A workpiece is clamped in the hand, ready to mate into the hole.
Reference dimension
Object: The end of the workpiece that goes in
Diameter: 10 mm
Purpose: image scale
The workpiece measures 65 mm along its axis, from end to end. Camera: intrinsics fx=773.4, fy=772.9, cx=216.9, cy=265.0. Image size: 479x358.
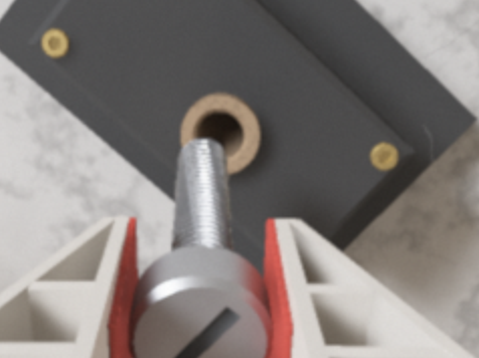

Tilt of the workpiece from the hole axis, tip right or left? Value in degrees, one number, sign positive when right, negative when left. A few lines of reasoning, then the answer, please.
Tip at (202, 160)
50 mm back along its center line: (201, 284)
If it were straight, that would be at (174, 234)
The difference has a component of 25.5 px right
At about 6.94 px/mm, that's 25.5 / 6.94 = 3.7 mm
Its back end leans asin(3.7 / 50) = 4° that way, so its tip points left
Answer: -4

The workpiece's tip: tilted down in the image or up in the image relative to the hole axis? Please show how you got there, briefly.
Tip at (202, 160)
50 mm back along its center line: (201, 284)
If it were straight, that would be at (174, 234)
The difference has a component of 50.8 px down in the image
At about 6.57 px/mm, that's 50.8 / 6.57 = 7.7 mm
Its back end leans asin(7.7 / 50) = 9° that way, so its tip points up in the image
Answer: Up

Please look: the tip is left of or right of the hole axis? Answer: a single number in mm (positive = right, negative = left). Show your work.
Tip at (202, 160), hole at (220, 136)
Gap along the axis ≈ 23.6 mm
Pushed straight in, it lands at (211, 139)
Its miss has a component of 8.9 px left
Scale that way ≈ 4.33 px/mm
Offset = 8.9 / 4.33 = 2.1 mm
Answer: -2.1

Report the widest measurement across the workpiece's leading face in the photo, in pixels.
47 px

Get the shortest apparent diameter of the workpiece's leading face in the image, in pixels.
44 px

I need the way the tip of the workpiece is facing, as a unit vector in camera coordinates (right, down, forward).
[-0.01, -0.48, 0.88]

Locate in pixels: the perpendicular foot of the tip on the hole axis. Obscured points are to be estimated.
(213, 157)
